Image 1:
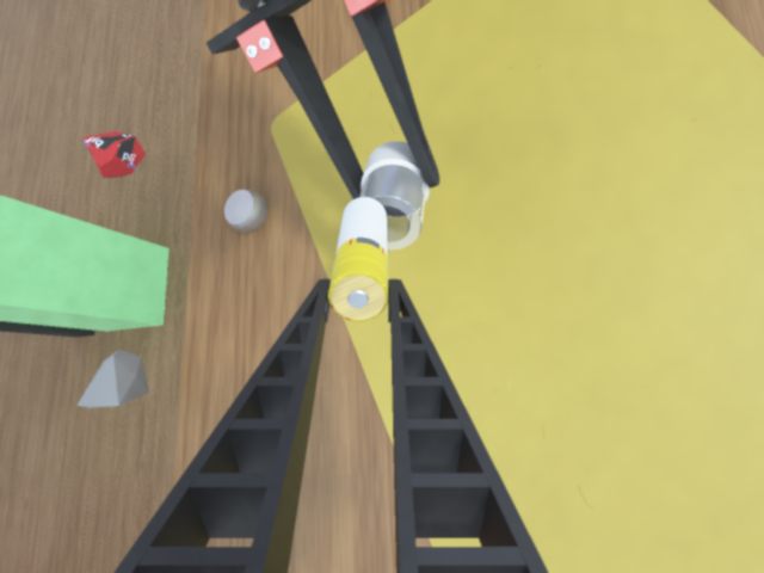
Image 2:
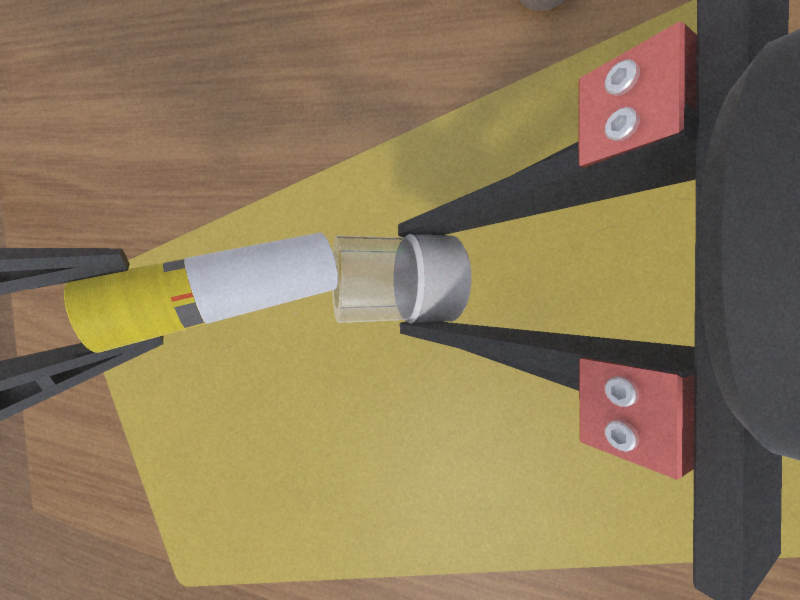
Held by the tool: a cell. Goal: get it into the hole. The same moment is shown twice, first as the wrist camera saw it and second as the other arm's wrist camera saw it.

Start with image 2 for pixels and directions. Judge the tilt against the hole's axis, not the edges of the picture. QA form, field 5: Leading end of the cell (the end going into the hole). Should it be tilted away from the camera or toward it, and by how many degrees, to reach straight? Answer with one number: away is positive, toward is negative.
-10°
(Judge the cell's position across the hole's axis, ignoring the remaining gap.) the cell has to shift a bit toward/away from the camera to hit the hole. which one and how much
away, 10.1 mm
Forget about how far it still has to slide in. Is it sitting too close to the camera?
Yes
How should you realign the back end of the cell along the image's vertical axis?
Tilt it up
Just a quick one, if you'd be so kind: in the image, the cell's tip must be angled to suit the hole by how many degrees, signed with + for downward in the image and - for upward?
+13°
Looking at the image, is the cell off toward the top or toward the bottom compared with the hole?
It's off toward the top of the image.
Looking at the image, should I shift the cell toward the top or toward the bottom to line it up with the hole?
Shift it toward the bottom of the image.
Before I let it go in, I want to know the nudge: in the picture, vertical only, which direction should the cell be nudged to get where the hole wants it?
Down
